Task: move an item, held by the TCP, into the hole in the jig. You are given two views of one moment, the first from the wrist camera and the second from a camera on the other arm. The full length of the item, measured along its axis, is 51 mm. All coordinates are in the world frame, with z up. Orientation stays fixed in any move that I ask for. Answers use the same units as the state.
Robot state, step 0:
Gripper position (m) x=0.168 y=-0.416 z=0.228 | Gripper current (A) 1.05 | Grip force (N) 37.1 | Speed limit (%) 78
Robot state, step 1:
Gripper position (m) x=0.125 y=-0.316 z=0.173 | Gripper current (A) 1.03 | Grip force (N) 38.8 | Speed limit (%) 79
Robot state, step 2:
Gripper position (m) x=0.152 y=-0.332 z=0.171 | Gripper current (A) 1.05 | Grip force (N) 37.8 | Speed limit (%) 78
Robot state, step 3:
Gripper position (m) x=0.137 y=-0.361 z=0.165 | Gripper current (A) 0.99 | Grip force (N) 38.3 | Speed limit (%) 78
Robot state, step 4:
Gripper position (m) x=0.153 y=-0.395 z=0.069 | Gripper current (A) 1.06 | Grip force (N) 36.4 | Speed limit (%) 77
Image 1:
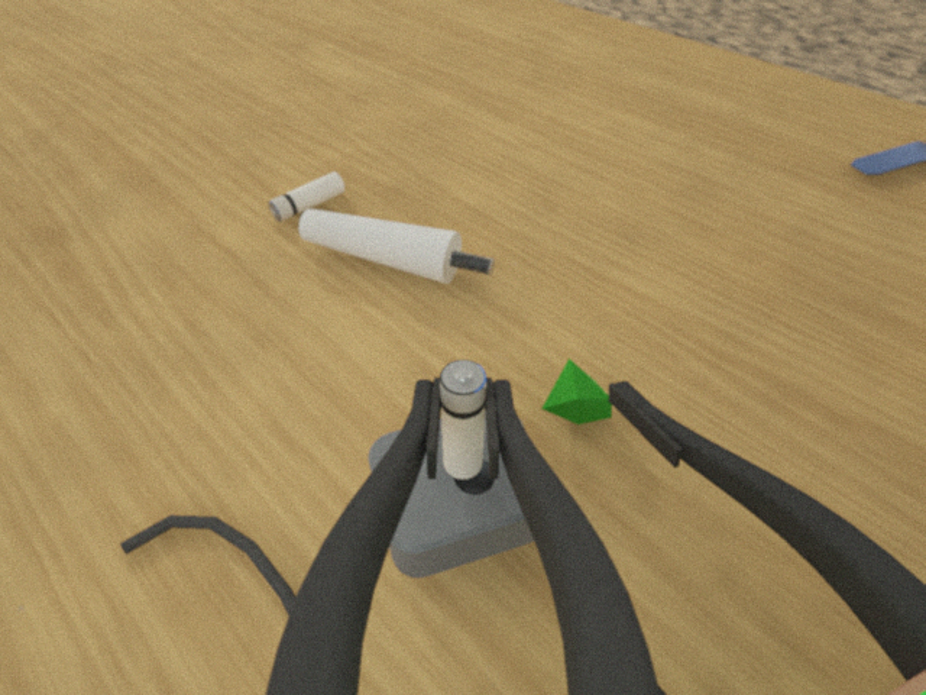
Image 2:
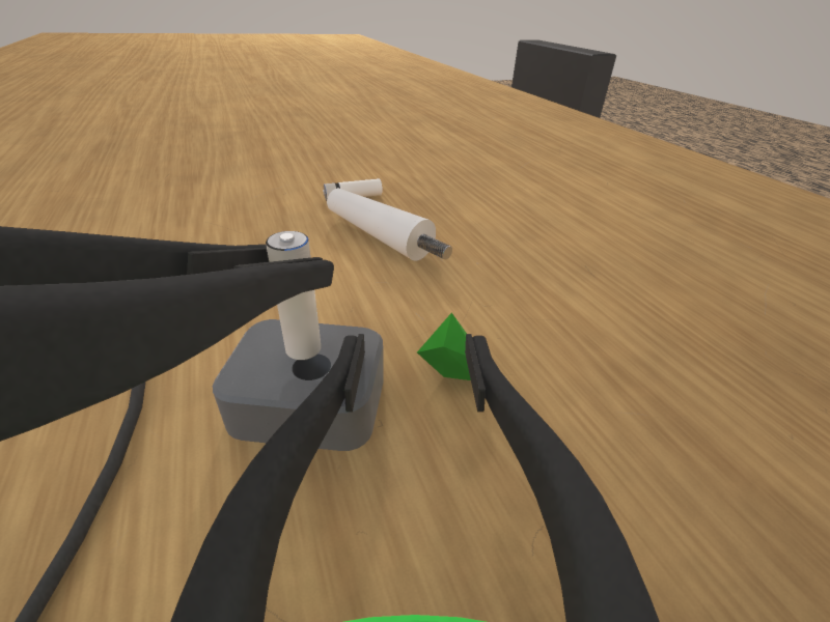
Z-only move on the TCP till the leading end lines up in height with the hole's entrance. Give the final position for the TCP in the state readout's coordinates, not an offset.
x=0.153 y=-0.395 z=0.062
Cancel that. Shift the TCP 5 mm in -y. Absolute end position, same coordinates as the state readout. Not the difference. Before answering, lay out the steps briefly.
Now at x=0.153 y=-0.395 z=0.069
Move by x=0.000 y=-0.005 z=0.000
x: 0.153 + 0.000 = 0.153
y: -0.395 - 0.005 = -0.400
z: 0.069 + 0.000 = 0.069
Final answer: x=0.153 y=-0.400 z=0.069
